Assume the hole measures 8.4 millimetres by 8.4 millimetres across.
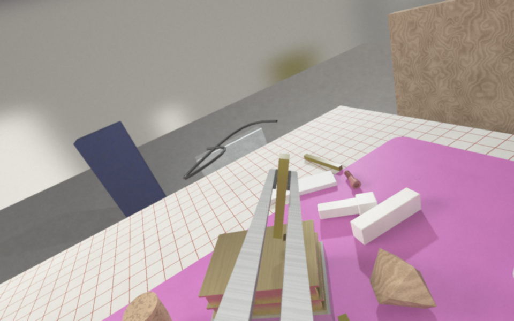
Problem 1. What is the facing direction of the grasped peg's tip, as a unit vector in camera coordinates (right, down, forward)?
[-0.02, 0.87, 0.50]
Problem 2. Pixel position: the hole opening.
(287, 236)
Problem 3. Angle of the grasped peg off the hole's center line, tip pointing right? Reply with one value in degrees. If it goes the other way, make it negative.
-19
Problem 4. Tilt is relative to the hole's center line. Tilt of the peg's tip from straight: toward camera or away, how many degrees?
Away, 6°
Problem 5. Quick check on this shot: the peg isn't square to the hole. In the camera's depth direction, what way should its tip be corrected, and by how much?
Toward the camera, 6°
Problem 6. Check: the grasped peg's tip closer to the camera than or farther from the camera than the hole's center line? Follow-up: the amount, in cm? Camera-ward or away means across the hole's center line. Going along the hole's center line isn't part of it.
0.60 cm closer
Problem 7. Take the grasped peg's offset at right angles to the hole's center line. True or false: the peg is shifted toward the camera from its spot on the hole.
True
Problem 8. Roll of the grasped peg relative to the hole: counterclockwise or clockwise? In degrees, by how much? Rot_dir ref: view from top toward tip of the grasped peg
Hard to tell from this view: probably between 29° clockwise and 10° counterclockwise. A closer look or another angle would help.
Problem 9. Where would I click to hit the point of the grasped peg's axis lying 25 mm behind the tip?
(279, 212)
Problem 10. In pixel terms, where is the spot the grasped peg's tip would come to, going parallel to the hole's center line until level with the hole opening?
(281, 244)
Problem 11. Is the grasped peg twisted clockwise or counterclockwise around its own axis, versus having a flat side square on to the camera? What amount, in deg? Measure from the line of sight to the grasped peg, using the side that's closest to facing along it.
Can't tell exactly from this view: somewhere between 21° clockwise and 18° counterclockwise. I'd look again from closer, or from another side.
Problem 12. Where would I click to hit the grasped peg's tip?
(277, 235)
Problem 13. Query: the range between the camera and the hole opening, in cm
24.3 cm
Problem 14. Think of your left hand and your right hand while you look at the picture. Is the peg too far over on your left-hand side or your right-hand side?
It's too far over on the left-hand side.
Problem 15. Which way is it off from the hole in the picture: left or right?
Left
